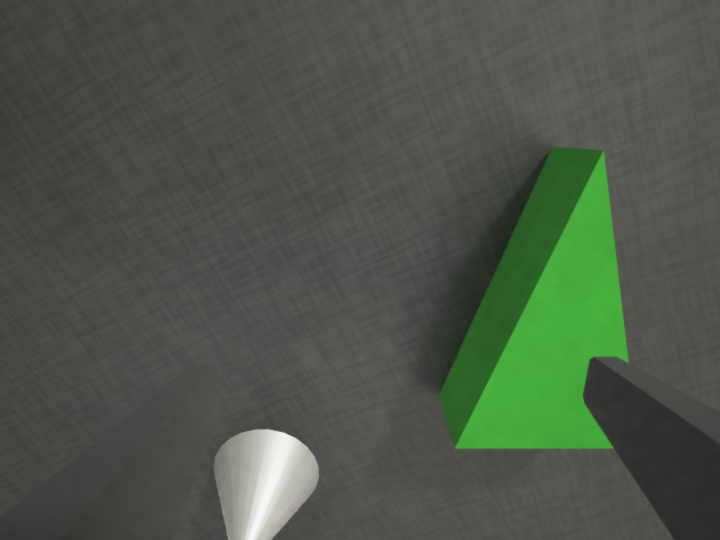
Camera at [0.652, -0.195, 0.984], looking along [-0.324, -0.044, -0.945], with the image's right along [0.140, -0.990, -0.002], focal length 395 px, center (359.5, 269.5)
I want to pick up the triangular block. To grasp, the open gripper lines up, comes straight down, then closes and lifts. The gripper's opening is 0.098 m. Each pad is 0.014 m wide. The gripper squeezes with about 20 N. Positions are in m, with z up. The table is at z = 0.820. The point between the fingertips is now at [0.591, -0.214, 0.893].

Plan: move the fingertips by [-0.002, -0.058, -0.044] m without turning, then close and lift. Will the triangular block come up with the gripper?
Yes.

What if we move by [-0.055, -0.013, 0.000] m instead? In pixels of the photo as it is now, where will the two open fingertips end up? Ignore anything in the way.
[257, 536] and [568, 531]

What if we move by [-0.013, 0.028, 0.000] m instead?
[115, 412] and [470, 406]

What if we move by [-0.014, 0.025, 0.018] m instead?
[83, 470] and [502, 463]

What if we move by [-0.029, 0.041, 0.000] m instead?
[74, 452] and [414, 446]
